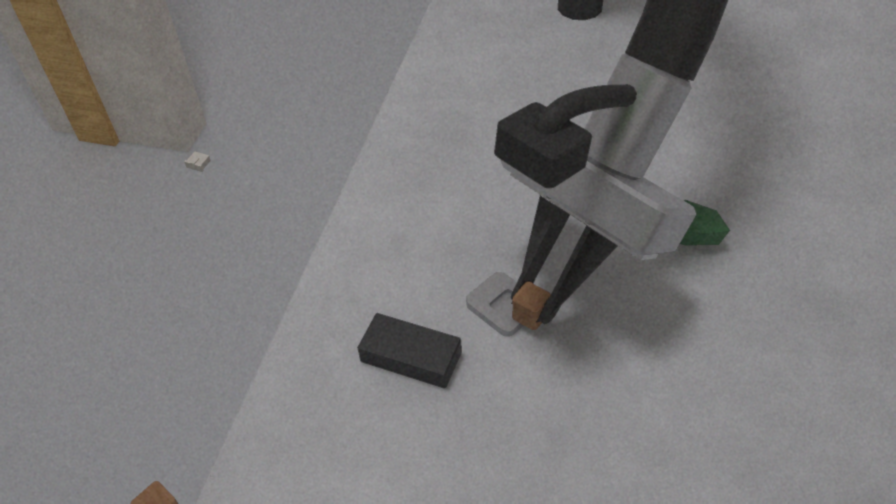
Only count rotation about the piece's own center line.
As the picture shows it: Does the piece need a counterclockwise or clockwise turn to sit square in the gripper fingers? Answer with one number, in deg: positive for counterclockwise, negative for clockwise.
-9
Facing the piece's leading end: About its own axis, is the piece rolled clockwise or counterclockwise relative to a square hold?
Clockwise
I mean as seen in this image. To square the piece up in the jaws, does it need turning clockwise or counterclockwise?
Clockwise
